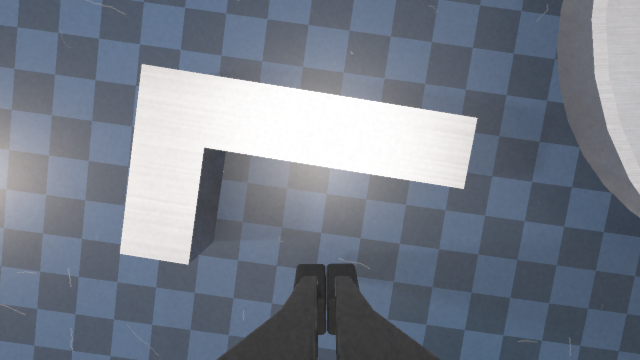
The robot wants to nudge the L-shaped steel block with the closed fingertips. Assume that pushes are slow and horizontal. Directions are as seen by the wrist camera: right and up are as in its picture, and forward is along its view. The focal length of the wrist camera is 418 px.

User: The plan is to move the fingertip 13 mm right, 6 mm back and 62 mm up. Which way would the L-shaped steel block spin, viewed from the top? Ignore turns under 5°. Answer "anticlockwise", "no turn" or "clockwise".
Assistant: anticlockwise

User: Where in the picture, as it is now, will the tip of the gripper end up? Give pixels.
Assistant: [370, 77]

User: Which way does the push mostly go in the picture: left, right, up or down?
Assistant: up

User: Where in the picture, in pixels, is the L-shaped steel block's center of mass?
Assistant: [271, 146]

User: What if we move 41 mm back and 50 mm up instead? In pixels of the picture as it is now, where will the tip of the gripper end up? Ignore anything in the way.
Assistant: [328, 95]
